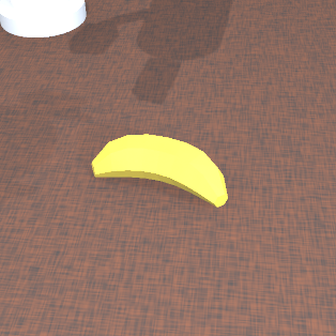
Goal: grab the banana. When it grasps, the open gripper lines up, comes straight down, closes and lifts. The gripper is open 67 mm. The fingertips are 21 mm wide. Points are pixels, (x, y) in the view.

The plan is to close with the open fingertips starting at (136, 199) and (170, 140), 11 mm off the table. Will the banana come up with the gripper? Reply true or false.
true
